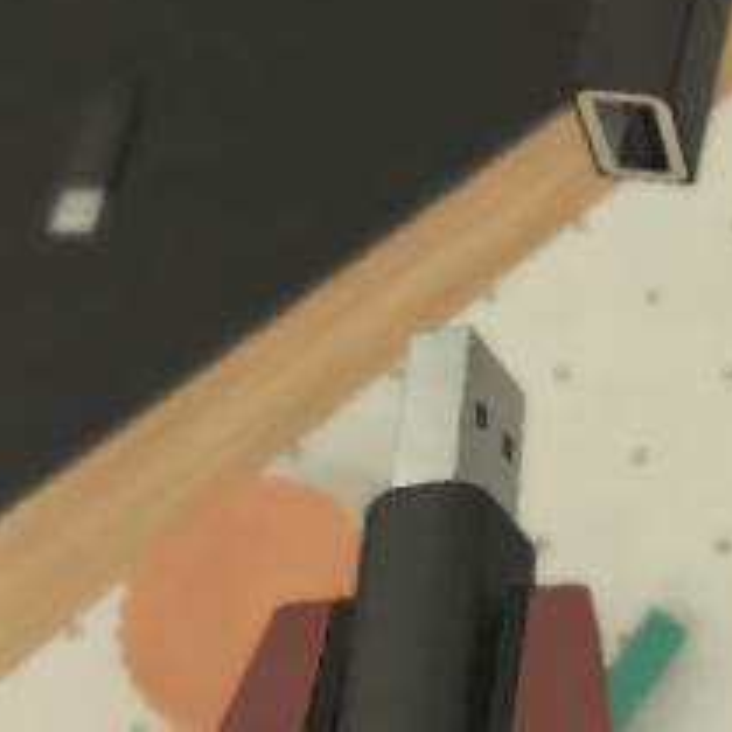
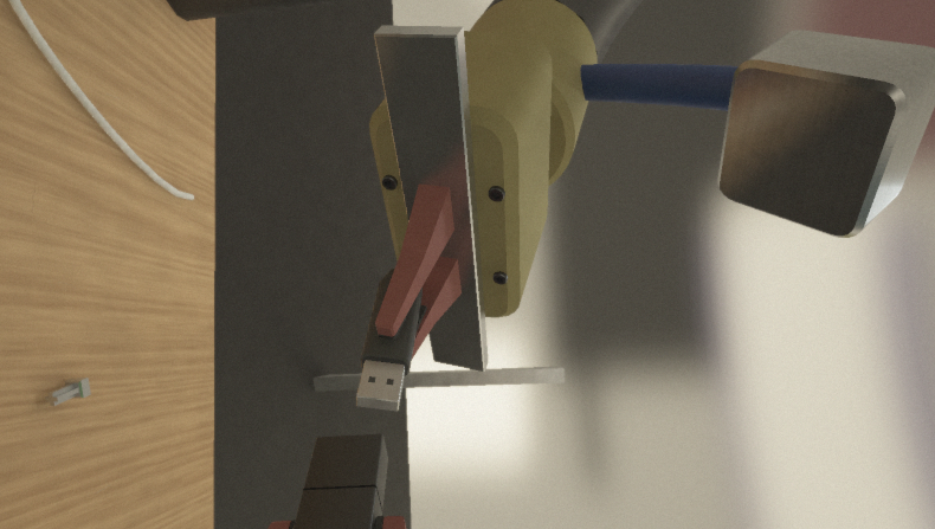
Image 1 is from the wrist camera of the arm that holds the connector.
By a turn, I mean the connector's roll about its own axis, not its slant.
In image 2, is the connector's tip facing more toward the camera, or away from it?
Toward
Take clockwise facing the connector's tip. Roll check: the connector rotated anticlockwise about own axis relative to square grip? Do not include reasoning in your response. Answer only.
No
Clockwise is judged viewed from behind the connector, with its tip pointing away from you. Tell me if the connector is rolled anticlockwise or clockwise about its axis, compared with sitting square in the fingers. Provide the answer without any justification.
Anticlockwise
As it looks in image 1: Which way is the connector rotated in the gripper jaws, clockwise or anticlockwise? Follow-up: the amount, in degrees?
Anticlockwise, 10°
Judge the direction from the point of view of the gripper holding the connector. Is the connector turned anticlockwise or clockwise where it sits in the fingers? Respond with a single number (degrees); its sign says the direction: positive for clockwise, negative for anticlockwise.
-10
